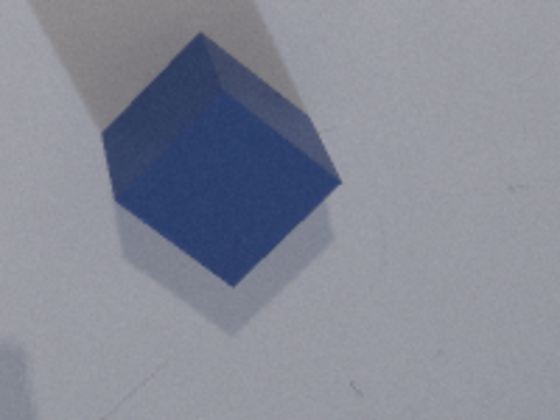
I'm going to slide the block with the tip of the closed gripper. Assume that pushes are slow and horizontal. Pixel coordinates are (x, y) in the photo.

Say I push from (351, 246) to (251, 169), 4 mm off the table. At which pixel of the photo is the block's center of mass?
(216, 157)

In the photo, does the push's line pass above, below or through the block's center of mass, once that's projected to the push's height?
Through it

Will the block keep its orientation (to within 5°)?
Yes
